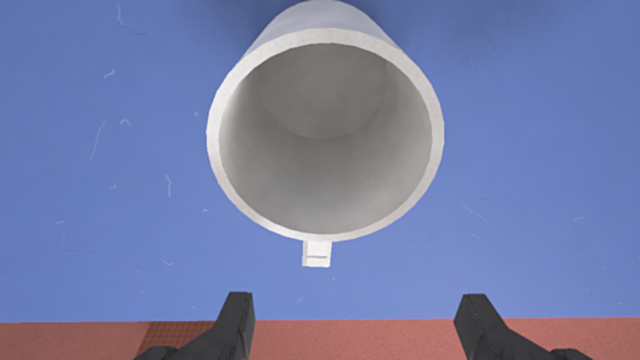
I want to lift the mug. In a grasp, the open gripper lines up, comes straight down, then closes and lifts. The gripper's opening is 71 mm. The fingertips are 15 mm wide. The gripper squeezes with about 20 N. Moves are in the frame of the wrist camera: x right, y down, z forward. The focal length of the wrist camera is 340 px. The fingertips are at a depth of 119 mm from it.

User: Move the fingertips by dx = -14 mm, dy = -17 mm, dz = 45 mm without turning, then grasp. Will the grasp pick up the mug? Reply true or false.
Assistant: true
